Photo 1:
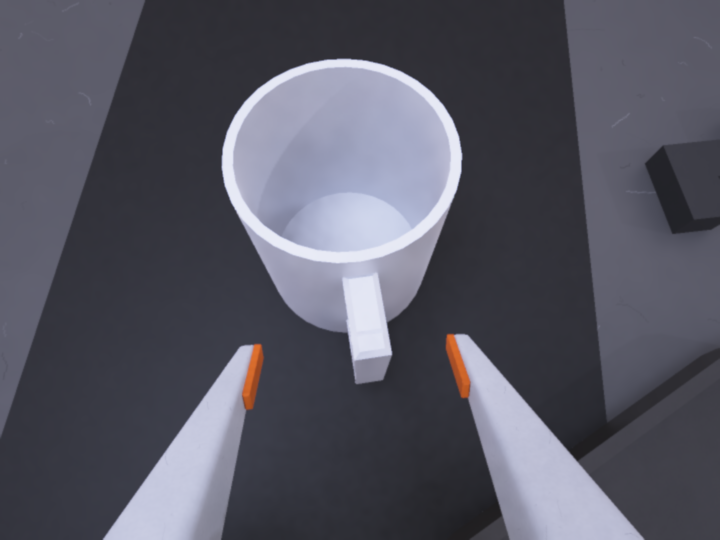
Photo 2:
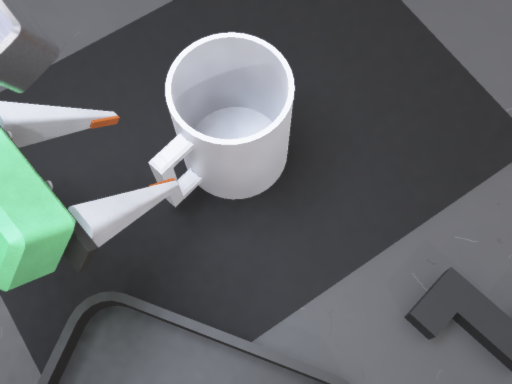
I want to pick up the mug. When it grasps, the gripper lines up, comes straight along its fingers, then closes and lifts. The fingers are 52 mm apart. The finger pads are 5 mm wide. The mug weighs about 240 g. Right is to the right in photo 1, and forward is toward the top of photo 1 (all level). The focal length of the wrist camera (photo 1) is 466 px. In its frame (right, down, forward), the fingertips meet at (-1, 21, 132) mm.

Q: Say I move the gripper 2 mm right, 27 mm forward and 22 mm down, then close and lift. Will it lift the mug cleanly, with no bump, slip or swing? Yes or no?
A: Yes
